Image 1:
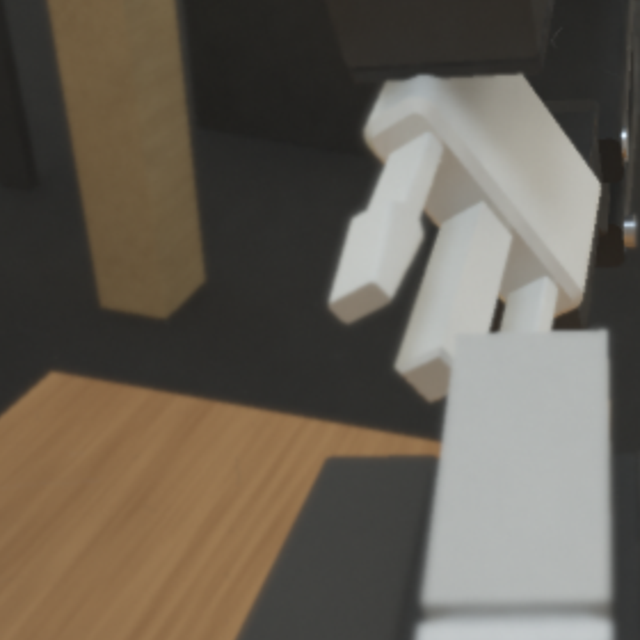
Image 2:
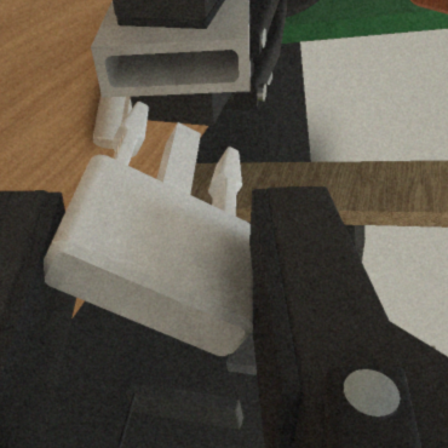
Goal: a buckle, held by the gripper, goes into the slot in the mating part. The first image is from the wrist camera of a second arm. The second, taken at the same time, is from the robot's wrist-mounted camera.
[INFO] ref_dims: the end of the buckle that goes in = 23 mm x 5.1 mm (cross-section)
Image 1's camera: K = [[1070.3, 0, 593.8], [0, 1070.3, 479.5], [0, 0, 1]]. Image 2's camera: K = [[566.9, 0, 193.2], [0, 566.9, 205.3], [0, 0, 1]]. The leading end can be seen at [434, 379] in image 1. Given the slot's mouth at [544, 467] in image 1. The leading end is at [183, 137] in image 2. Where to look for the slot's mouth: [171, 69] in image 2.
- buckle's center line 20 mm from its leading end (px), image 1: [475, 235]
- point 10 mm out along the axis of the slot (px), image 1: [548, 379]
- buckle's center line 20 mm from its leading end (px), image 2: [169, 199]
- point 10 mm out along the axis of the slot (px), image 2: [166, 97]
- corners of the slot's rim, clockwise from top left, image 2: [103, 56], [237, 49], [239, 82], [110, 88]
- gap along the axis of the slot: 8.4 mm
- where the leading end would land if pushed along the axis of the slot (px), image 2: [186, 112]
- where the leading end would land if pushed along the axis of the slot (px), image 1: [423, 454]

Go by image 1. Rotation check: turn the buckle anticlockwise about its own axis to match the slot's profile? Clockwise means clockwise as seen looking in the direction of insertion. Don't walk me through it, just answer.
yes

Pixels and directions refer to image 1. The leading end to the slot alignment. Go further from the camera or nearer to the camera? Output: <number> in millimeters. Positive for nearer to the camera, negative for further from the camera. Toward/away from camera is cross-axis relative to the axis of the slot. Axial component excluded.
-0.3

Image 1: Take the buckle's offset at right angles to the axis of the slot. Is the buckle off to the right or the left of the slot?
It's off to the left.

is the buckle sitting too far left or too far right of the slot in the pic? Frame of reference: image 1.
too far left

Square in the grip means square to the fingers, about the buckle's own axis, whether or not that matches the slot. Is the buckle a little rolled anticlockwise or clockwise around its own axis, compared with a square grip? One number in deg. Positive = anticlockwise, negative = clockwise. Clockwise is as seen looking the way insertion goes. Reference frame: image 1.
-28

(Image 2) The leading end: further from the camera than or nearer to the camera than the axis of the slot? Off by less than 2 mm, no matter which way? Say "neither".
further
